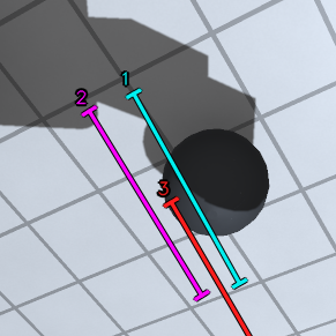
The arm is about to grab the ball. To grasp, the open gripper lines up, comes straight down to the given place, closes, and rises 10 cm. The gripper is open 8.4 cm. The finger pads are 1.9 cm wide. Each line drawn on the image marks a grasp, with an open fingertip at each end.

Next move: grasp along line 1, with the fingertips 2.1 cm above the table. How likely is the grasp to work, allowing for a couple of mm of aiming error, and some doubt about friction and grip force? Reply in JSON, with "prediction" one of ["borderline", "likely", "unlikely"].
{"prediction": "likely"}
